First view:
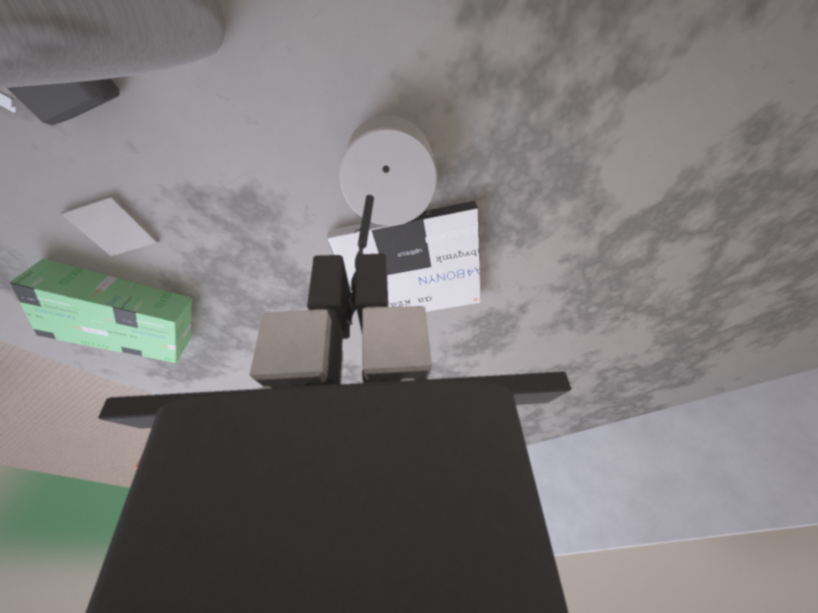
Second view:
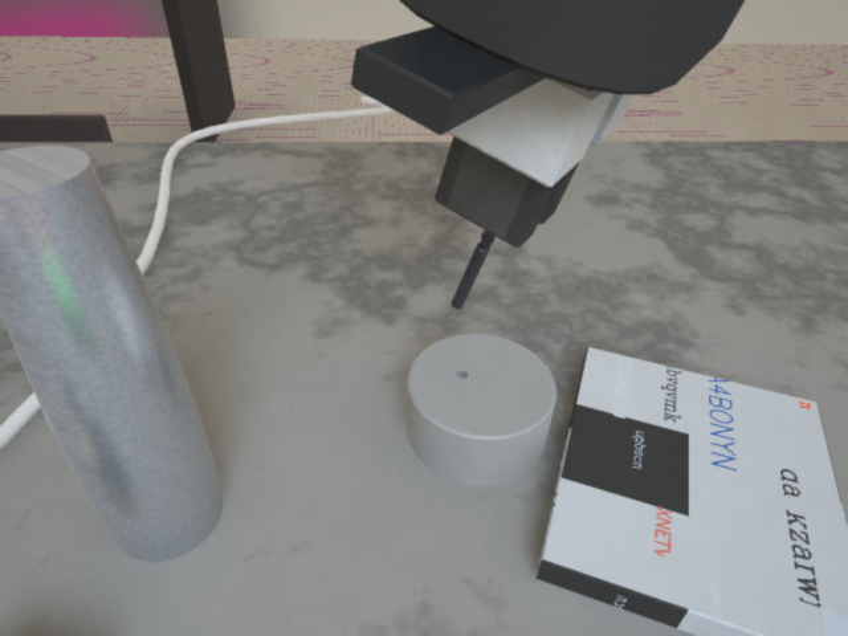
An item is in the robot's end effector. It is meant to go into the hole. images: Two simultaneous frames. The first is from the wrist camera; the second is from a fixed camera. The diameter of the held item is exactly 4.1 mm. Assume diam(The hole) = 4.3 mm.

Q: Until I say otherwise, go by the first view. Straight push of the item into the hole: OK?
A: No. Swing the item's tail end 4° right and 19° to the near side, pivoting on its leading end. Move the item 7.4 mm right. Then guide it straight in.
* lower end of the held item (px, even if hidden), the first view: (370, 197)
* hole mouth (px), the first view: (386, 169)
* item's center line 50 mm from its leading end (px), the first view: (354, 290)
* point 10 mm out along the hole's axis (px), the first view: (386, 176)
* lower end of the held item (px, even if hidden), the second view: (456, 305)
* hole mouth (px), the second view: (462, 374)
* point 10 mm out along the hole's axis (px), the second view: (464, 354)
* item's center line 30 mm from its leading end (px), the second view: (485, 243)
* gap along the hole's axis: 37.1 mm
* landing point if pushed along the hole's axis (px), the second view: (450, 385)
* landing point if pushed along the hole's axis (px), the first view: (372, 167)
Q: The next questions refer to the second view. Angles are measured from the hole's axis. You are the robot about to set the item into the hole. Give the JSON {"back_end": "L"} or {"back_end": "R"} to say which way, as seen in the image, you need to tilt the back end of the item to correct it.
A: {"back_end": "L"}
